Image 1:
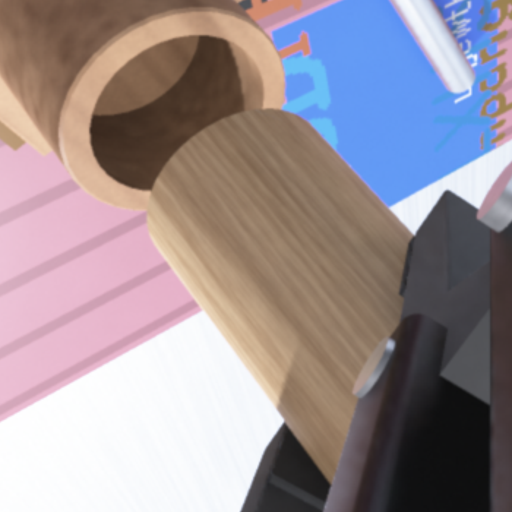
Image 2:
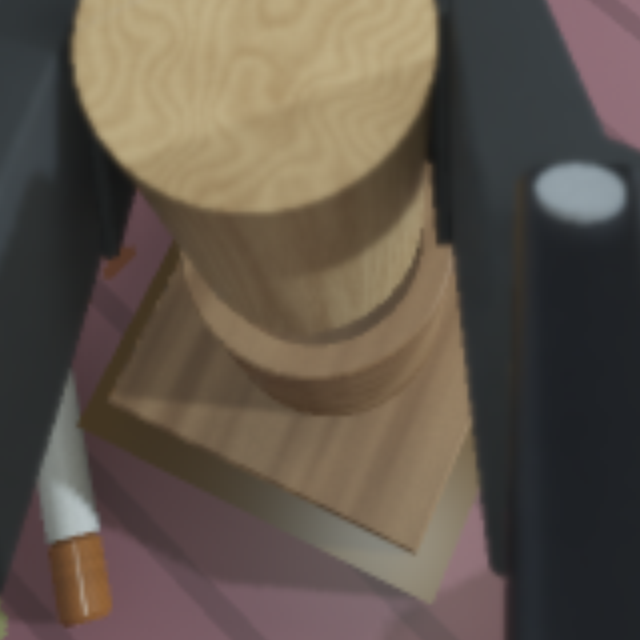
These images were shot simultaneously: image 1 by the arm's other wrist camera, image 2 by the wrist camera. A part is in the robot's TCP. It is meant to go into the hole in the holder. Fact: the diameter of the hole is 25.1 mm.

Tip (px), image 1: [240, 191]
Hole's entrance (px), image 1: [181, 117]
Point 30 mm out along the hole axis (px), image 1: [296, 255]
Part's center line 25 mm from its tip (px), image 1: [348, 320]
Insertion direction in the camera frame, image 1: [-0.62, -0.65, 0.44]
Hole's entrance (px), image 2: [316, 236]
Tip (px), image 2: [304, 212]
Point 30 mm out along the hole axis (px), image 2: [300, 172]
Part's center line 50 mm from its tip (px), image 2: [262, 57]
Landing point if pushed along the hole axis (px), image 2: [313, 246]
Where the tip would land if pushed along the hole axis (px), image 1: [175, 112]
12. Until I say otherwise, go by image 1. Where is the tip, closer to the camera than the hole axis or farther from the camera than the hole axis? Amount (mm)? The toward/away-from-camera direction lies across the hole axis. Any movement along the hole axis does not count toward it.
Closer, 1.2 mm
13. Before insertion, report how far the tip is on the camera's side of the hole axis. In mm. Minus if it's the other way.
+1.2
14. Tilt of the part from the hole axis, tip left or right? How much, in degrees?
0°
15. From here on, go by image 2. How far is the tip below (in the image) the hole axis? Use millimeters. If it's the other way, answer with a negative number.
+1.2
